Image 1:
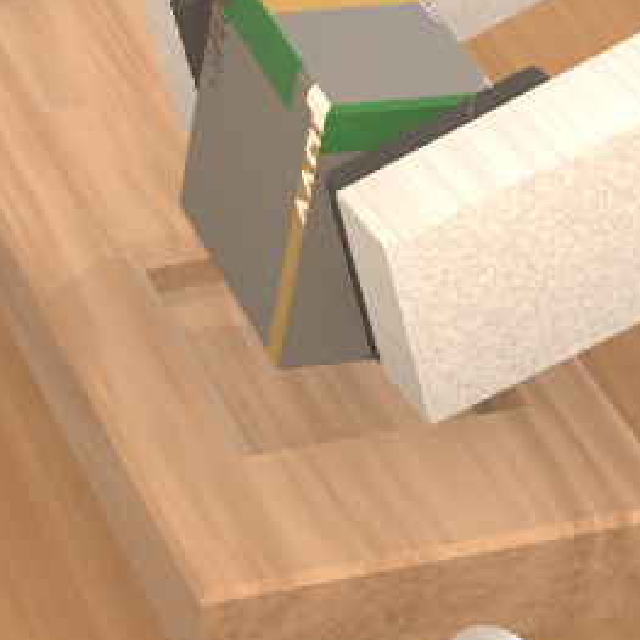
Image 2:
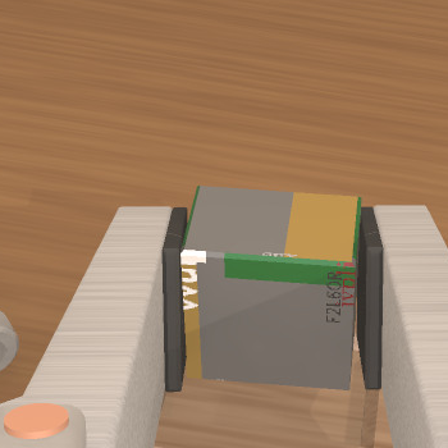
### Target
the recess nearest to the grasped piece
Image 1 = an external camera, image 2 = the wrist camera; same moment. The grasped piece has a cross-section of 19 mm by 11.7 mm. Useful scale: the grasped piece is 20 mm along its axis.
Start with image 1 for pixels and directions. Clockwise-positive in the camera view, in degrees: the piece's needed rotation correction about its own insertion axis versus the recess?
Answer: 2°
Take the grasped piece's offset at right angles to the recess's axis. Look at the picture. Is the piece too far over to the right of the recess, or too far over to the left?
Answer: left
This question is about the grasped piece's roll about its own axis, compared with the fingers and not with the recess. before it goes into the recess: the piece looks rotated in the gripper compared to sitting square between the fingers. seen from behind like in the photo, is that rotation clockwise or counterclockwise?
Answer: clockwise
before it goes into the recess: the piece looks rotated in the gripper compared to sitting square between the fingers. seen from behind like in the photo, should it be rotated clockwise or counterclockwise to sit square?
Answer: counterclockwise
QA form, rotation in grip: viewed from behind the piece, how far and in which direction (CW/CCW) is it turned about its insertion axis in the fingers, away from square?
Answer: 7° CW
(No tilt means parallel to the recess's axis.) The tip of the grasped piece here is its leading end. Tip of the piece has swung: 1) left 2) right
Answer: 1
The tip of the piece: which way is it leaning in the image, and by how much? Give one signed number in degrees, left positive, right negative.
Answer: 8°
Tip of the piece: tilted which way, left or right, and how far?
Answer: 8° to the left
